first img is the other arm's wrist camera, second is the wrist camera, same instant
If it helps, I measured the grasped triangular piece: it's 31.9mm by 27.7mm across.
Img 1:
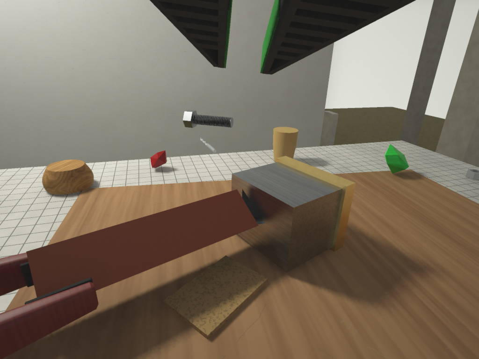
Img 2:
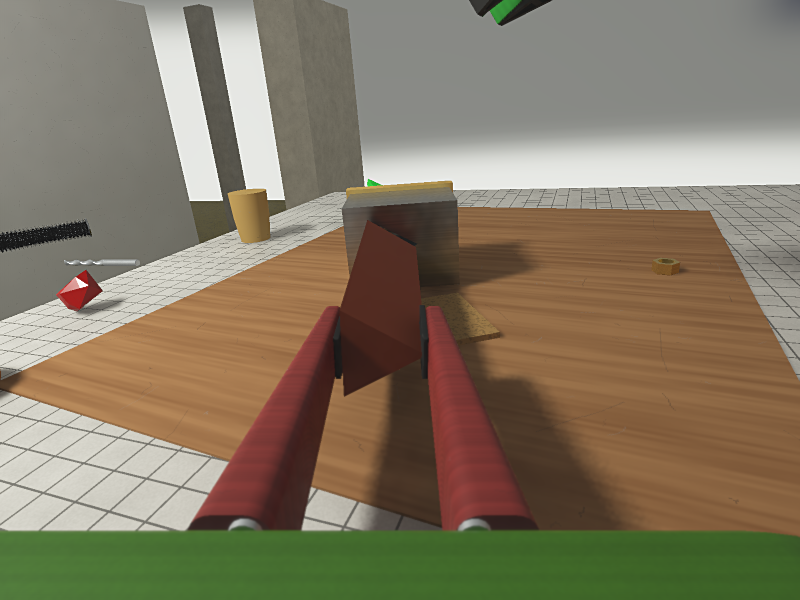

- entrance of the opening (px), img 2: (385, 246)
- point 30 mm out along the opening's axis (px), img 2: (384, 261)
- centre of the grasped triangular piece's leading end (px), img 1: (242, 213)
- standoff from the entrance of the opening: 5 mm
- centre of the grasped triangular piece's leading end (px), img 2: (384, 247)
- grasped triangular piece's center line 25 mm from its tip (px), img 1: (214, 223)
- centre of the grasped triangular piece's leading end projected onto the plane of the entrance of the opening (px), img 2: (384, 244)

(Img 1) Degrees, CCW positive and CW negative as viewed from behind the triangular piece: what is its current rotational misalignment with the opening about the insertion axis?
-4.2°

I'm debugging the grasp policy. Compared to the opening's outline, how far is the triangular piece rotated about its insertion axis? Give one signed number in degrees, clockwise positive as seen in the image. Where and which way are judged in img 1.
4.2°
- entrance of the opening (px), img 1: (249, 212)
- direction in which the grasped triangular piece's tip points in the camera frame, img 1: [0.80, -0.22, 0.55]

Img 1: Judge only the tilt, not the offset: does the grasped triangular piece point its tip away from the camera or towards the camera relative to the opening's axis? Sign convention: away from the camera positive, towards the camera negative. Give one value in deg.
-0.2
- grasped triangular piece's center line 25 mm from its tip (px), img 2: (382, 259)
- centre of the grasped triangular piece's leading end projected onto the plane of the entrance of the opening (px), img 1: (248, 211)
